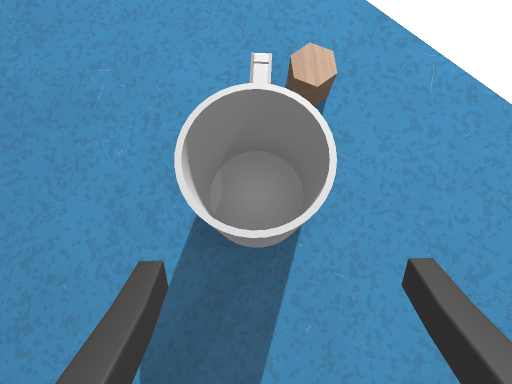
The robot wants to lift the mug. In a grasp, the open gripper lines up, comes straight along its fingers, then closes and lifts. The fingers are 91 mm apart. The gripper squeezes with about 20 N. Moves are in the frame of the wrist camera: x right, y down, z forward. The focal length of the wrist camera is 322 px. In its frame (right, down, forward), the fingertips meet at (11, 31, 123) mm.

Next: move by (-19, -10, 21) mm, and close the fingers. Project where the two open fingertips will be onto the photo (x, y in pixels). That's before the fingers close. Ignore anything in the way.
(136, 241) and (340, 238)

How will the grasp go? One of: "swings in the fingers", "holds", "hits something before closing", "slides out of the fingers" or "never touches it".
never touches it

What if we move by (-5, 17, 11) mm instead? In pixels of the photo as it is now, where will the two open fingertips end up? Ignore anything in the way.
(161, 308) and (380, 306)

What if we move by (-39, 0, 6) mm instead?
(74, 271) and (300, 268)
